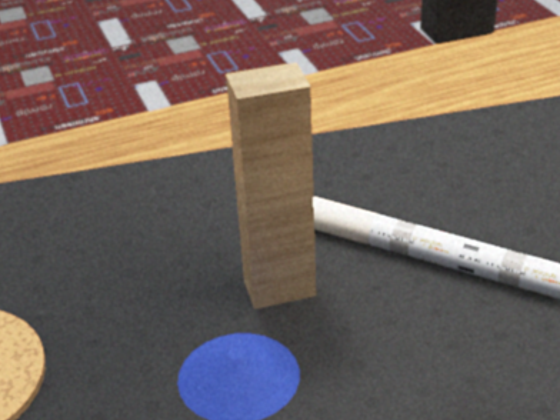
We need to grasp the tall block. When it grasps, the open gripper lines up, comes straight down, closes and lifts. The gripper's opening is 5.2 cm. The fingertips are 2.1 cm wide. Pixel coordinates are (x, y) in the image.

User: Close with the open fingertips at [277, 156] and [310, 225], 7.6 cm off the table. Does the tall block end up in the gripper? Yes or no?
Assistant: No
